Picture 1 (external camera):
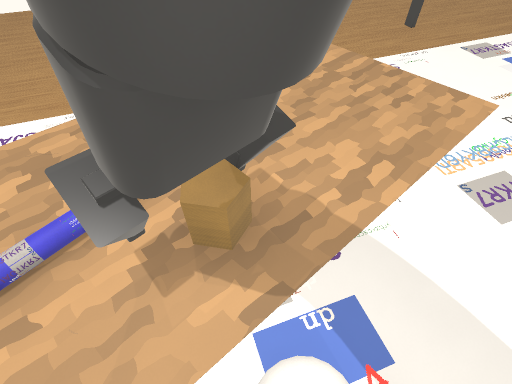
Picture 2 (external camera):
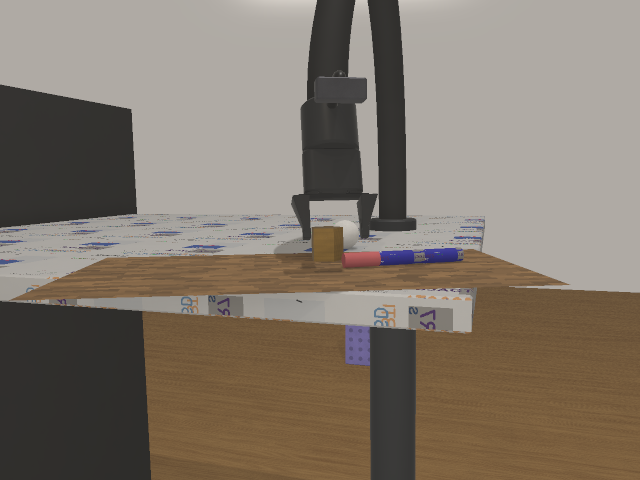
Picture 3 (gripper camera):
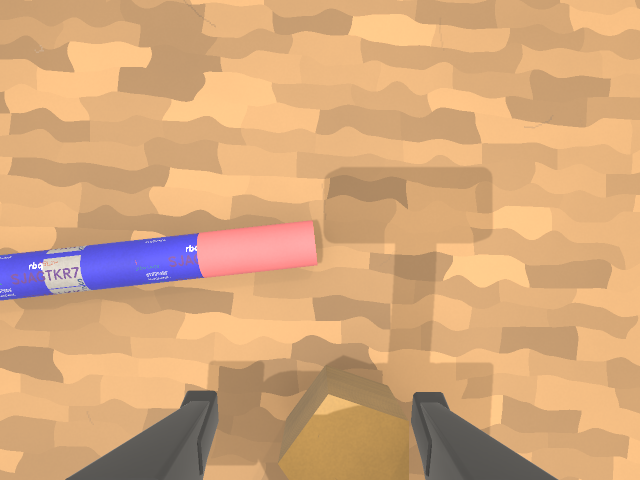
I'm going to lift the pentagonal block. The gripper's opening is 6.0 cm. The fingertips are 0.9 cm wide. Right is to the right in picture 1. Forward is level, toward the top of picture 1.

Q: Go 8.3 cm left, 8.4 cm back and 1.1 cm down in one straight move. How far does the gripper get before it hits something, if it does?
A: About 0.4 cm
